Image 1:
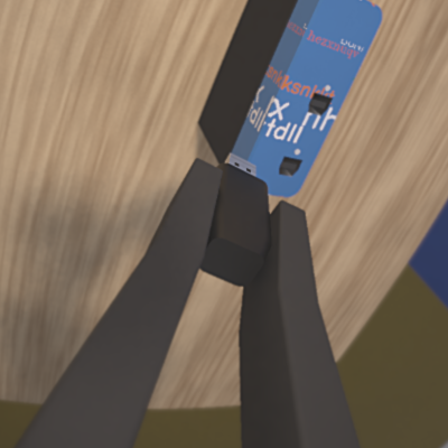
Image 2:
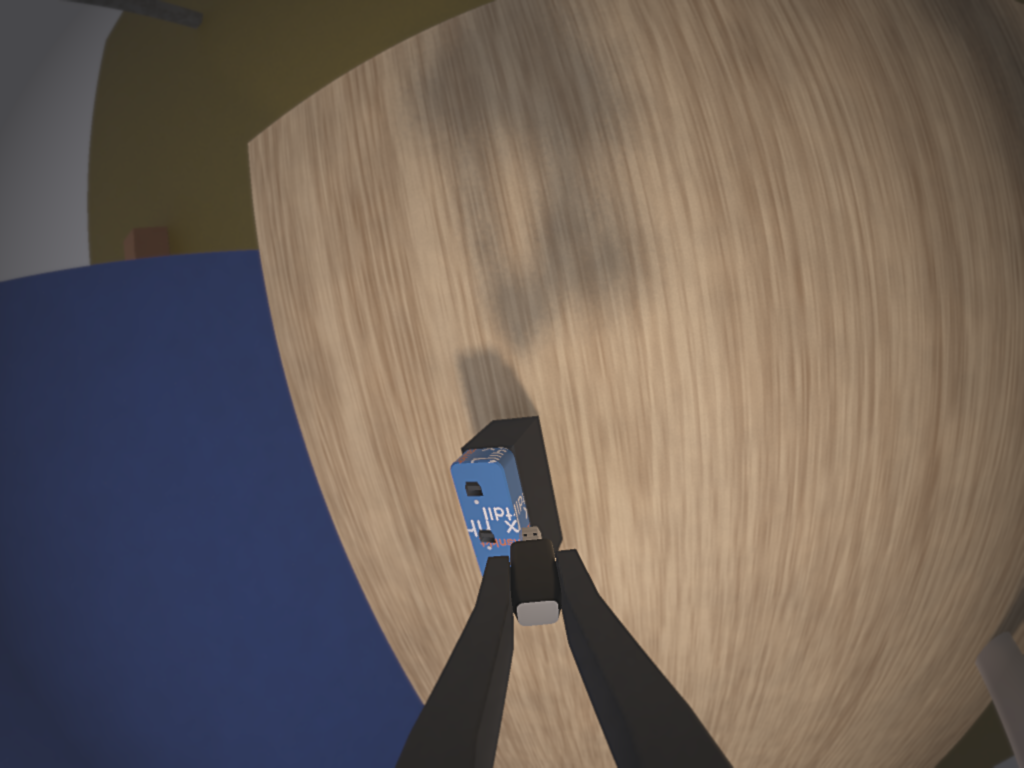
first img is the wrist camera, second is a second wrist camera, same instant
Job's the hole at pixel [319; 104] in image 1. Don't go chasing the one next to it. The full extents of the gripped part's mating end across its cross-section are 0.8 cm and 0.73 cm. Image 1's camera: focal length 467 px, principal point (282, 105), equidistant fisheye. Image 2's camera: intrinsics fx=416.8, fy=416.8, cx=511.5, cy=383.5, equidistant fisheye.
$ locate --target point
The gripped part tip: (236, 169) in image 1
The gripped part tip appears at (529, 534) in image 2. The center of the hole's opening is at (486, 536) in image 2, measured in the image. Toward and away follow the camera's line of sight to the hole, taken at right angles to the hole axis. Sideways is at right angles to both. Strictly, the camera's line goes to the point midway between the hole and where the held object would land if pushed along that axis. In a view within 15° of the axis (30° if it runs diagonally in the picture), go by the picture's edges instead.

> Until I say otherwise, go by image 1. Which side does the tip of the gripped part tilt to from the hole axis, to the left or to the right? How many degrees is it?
Right, 10.5 deg
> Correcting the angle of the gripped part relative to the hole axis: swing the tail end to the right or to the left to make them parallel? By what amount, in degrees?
Right, 10.5 deg
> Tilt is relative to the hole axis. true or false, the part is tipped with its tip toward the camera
false
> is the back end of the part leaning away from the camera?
no
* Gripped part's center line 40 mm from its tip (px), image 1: (231, 252)
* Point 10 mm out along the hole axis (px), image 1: (332, 117)
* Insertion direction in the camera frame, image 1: [-0.38, -0.41, 0.83]
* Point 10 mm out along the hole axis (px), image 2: (477, 548)
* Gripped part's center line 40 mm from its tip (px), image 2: (537, 605)
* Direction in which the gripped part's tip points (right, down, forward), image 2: [-0.01, -0.20, 0.98]
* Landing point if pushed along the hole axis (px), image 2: (547, 502)
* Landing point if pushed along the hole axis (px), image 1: (214, 129)
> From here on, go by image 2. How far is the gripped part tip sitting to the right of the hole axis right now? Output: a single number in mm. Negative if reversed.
14.9
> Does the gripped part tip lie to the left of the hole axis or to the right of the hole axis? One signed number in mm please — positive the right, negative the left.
14.9
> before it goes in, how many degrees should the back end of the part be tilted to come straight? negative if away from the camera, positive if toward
-13.3°
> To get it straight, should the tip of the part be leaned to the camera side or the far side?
Lean it 13.3° to the camera side.
